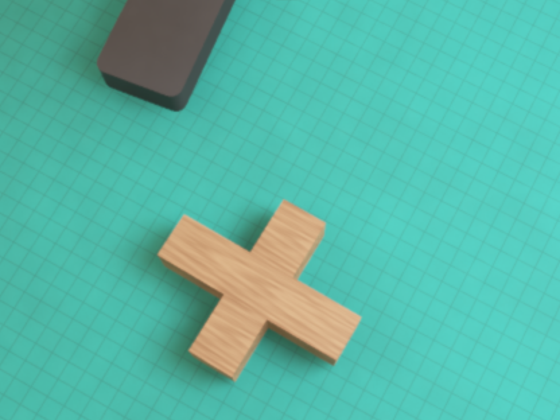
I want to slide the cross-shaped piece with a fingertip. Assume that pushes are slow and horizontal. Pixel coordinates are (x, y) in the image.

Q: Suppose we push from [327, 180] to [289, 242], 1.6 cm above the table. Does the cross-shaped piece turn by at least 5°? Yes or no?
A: No
